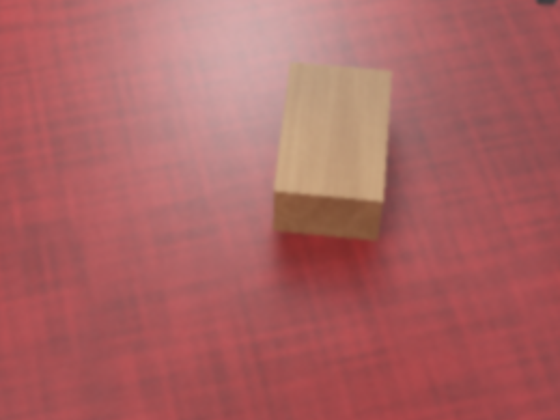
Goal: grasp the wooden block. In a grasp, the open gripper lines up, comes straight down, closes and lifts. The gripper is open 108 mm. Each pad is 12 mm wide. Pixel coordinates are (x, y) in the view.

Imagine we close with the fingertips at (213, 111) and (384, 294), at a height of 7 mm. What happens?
It slips out as the fingers close.
